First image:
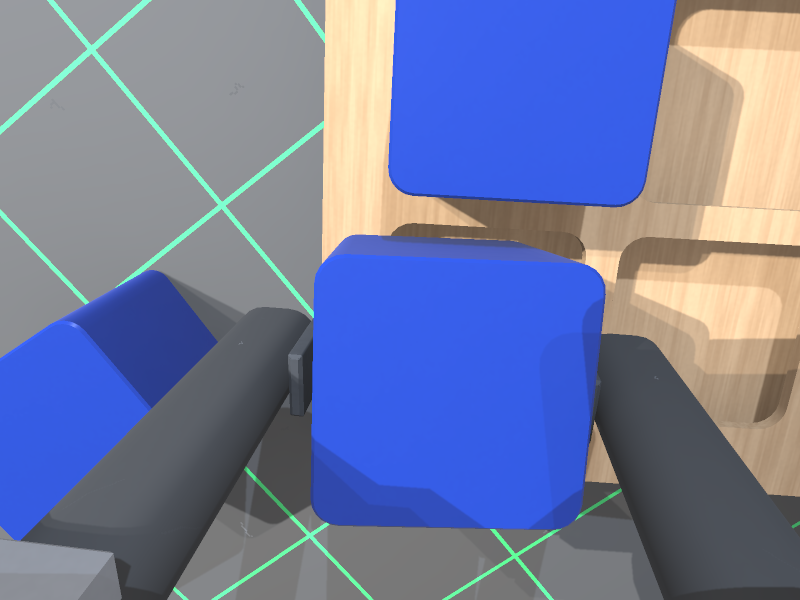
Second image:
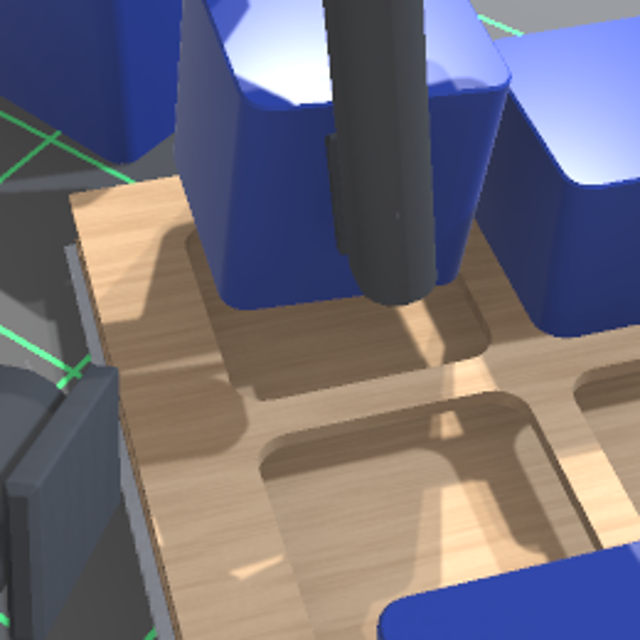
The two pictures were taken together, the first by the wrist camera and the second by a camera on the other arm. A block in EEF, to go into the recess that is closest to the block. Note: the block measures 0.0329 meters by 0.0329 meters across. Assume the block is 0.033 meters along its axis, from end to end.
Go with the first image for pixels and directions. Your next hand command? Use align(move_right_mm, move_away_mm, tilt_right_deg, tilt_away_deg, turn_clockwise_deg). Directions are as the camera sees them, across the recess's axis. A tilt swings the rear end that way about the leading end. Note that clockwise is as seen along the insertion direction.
align(8.9, 1.6, -5, 4, 1)
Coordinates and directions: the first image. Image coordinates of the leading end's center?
(430, 332)
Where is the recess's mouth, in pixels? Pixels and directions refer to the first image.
(479, 322)
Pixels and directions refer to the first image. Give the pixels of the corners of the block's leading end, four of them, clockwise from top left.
(337, 233), (532, 241), (516, 424), (333, 419)
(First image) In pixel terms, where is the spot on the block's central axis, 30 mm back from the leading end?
(451, 391)
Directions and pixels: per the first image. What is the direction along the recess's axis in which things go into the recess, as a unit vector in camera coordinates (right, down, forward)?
[0.04, -0.27, 0.96]
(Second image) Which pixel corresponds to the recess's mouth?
(333, 287)
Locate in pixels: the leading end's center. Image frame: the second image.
(312, 213)
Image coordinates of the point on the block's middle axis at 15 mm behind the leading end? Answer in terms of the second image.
(326, 127)
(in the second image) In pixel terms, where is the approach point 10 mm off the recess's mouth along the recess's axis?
(334, 232)
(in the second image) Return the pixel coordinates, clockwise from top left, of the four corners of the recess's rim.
(178, 228), (415, 186), (502, 352), (238, 407)
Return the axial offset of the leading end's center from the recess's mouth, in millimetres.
5.9 mm
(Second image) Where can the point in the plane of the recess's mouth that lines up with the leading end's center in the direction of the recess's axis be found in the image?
(312, 245)
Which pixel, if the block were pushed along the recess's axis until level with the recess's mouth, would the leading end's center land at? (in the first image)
(429, 321)
